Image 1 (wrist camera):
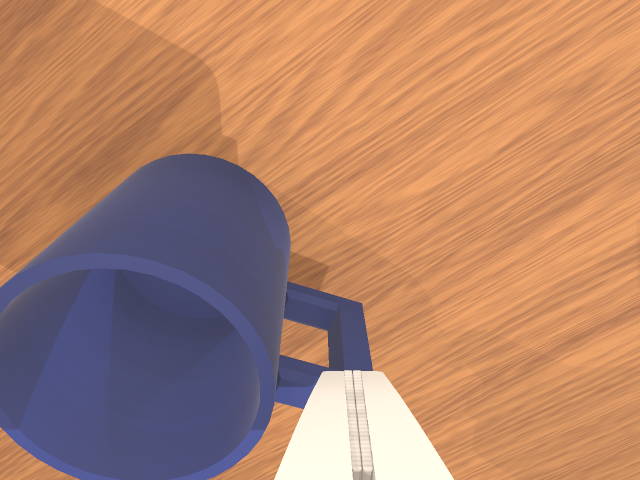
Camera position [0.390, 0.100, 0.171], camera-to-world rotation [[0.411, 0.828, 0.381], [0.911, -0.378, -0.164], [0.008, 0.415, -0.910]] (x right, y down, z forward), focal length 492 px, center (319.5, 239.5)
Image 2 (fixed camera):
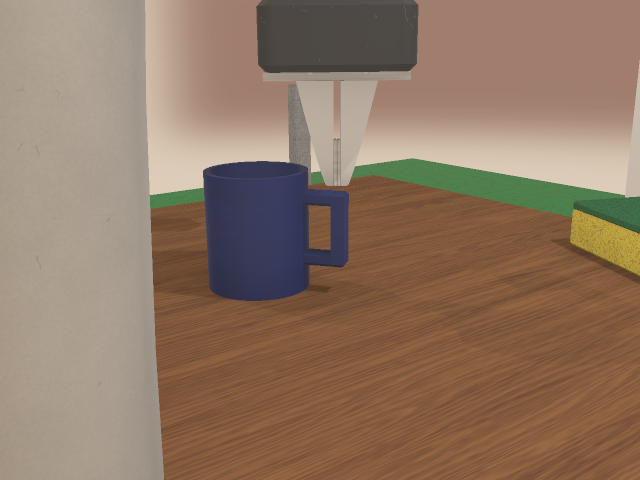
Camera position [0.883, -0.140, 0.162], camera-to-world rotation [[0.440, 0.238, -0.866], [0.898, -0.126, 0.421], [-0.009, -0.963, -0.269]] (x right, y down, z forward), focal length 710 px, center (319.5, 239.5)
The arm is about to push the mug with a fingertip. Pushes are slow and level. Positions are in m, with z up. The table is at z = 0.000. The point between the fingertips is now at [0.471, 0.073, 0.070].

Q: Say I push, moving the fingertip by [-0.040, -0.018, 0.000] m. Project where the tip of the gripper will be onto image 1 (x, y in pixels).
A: [213, 280]

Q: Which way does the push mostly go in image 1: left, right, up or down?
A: left

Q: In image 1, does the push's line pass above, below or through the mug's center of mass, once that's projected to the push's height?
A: Above it

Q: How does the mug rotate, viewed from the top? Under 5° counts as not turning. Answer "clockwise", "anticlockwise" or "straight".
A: anticlockwise

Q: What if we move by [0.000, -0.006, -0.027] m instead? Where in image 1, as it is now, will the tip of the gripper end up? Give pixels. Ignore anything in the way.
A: [328, 324]

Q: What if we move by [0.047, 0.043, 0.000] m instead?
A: [558, 446]
